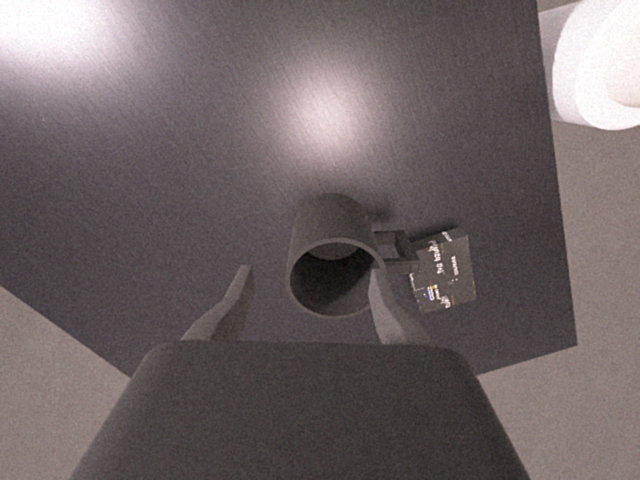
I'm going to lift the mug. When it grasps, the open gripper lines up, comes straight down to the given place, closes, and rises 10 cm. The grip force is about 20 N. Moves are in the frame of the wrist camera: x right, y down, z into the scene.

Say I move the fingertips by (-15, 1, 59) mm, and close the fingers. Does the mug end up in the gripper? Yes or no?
Yes

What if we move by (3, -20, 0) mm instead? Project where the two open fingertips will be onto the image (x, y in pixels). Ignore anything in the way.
(258, 240) and (374, 243)

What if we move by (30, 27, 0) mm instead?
(311, 330) and (426, 333)

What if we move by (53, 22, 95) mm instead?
(341, 289) and (412, 291)

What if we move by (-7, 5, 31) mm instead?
(253, 280) and (349, 283)
